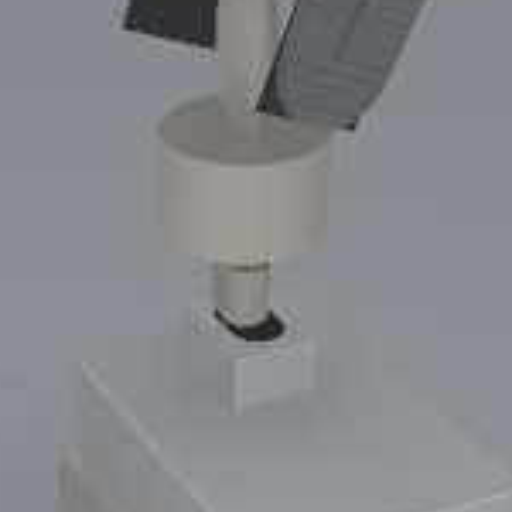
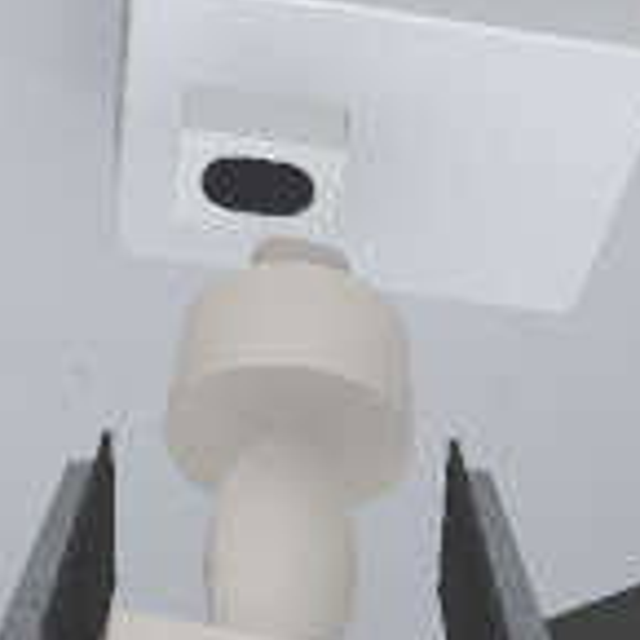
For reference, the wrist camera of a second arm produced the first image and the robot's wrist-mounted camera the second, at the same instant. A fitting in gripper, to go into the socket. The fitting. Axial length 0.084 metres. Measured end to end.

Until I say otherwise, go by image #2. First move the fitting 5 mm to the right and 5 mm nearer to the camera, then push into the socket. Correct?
No. That move goes the wrong way. Turn the fitting 8° anticlockwise, as seen from its rear end. Move the fitting 5 mm to the left and 5 mm nearer to the camera. Then slide it straight in.
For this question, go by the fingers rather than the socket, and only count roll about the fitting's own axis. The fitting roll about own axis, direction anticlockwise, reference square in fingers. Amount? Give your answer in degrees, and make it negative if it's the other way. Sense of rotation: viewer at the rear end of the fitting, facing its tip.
-15
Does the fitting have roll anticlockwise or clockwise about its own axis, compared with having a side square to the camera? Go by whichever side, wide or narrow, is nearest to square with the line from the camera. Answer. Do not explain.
Clockwise
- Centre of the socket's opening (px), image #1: (249,320)
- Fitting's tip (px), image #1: (239,308)
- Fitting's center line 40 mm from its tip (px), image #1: (247,16)
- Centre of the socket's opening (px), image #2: (257,187)
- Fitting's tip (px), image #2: (300,260)
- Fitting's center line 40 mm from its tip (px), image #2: (279,576)
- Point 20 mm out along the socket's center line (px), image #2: (244,315)
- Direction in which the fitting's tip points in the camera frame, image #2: [0.04, -0.65, 0.76]
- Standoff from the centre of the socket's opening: 6 mm
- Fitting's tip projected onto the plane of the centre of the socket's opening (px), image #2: (302,225)
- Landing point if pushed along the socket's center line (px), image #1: (238,345)
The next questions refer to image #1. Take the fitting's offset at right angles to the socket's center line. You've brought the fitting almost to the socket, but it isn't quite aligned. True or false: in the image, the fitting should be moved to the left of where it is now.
False
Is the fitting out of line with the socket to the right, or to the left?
left
